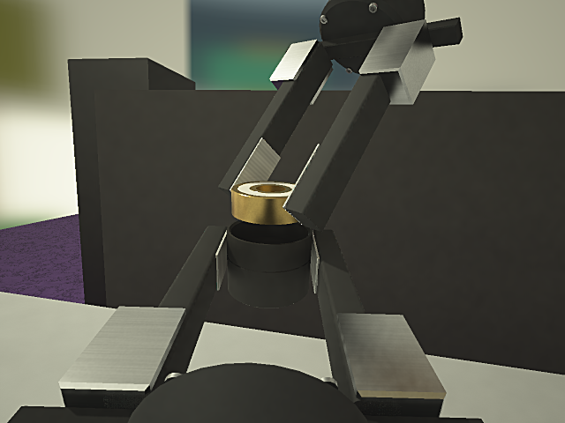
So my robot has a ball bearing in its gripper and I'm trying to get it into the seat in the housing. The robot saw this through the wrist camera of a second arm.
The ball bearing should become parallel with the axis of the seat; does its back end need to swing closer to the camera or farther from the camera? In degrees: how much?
0°
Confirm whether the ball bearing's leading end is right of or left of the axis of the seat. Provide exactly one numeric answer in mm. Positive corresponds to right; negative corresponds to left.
0.0
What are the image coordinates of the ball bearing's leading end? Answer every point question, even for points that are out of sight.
[270, 212]
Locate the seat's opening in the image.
[269, 228]
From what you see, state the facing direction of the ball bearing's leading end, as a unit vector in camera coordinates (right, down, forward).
[-0.04, 0.96, 0.29]
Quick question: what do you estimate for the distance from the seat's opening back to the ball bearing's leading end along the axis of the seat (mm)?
9.7 mm
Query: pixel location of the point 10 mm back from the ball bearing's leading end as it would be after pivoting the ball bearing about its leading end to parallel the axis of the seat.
[270, 194]
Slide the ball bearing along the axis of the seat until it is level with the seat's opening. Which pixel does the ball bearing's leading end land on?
[269, 228]
